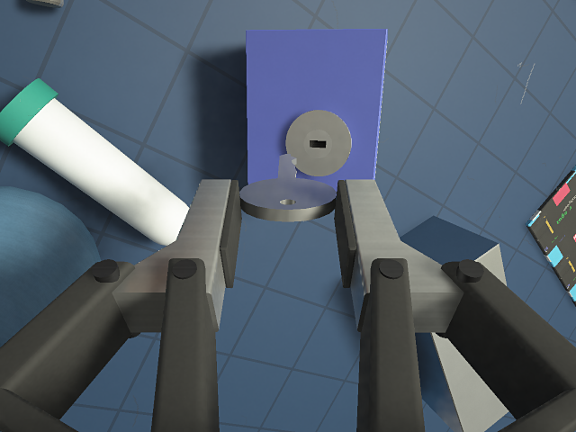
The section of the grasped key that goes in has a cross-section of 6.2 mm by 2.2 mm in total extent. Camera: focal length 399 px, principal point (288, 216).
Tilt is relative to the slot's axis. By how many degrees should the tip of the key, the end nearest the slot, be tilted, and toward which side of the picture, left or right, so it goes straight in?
13° to the right
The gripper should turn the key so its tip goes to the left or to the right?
So the tip goes to the right.
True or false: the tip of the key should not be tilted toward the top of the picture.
True
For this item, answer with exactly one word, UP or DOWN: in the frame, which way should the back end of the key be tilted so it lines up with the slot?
UP
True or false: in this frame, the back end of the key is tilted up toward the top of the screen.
False
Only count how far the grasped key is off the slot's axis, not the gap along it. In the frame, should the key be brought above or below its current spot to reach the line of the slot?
Above
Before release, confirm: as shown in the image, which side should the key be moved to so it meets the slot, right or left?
Right
